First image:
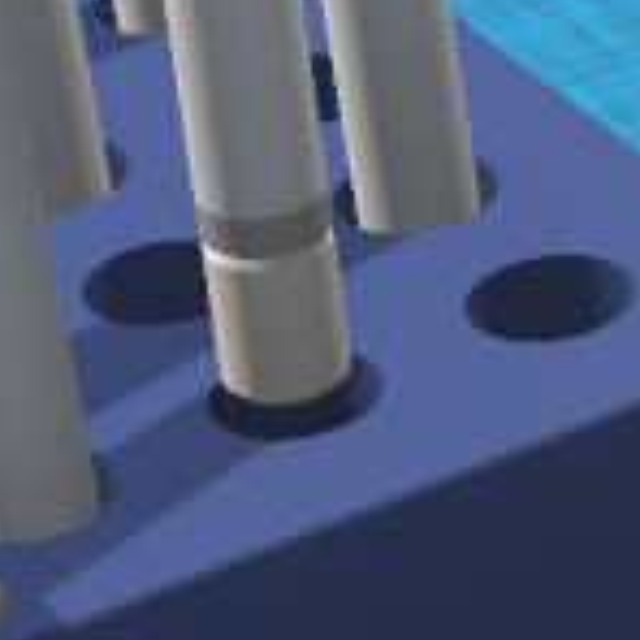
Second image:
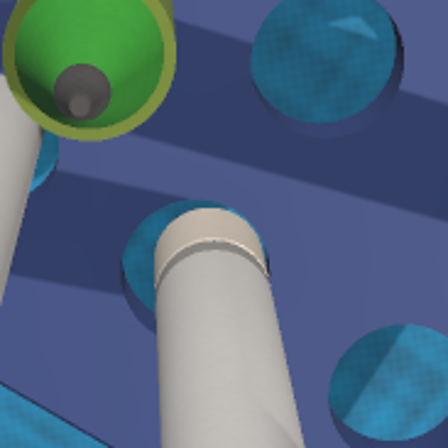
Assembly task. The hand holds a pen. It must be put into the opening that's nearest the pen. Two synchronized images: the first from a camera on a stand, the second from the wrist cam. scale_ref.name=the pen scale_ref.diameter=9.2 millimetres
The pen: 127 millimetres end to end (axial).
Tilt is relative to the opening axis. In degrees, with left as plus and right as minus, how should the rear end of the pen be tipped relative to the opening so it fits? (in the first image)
+2°
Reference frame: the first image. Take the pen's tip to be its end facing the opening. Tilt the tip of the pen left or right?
Right
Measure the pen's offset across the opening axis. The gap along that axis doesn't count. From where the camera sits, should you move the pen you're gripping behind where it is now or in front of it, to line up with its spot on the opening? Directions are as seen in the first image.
In front
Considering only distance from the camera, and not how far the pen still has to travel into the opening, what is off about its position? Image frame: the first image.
It is too far from the camera
